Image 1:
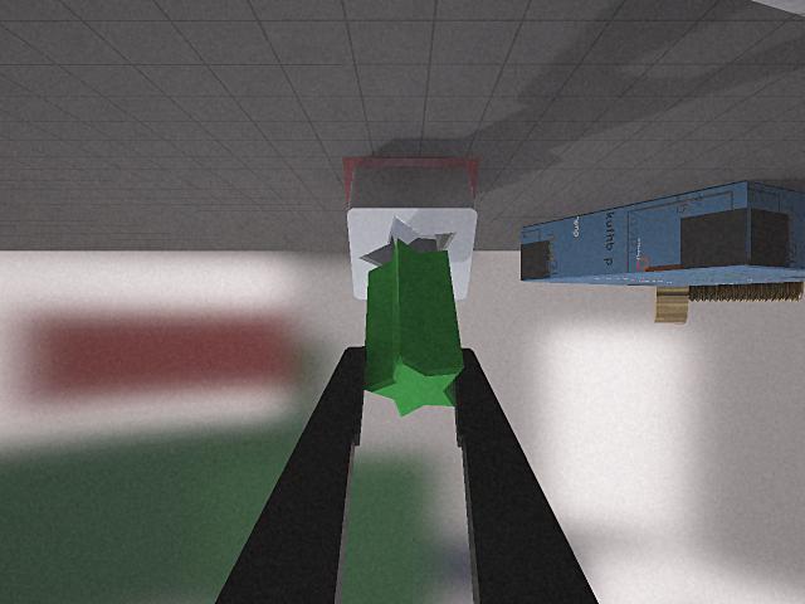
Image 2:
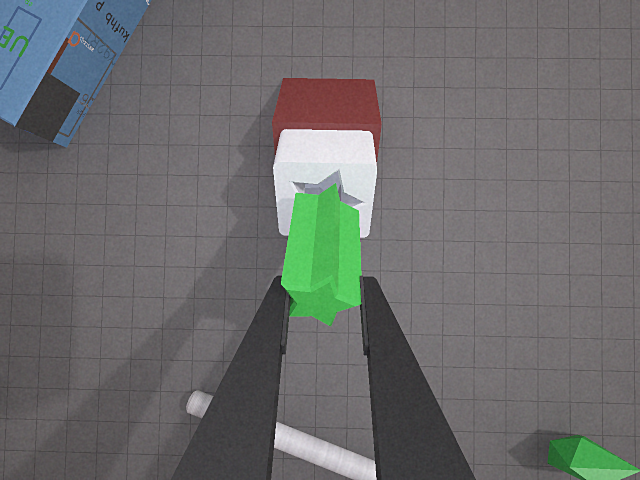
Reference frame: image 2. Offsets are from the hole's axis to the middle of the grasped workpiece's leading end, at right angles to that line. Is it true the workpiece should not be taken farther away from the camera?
No
